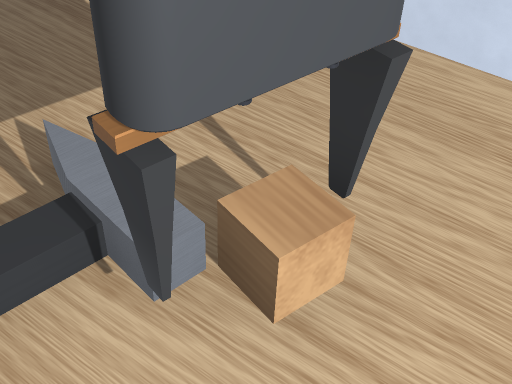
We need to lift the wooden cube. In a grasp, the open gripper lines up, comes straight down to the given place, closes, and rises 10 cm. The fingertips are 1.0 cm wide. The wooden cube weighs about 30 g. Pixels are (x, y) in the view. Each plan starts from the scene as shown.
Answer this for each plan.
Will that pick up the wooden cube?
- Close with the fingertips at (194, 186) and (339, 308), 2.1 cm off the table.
Yes.
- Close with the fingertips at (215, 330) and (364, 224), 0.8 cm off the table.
Yes.
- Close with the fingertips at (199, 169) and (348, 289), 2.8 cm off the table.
Yes.
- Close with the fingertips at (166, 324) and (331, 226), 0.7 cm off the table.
Yes.
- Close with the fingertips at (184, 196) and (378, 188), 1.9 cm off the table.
No.
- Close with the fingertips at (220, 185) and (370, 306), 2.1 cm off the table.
Yes.
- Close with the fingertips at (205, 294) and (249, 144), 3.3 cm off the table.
No.
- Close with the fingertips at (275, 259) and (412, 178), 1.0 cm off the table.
No.
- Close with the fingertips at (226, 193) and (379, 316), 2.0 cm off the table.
Yes.
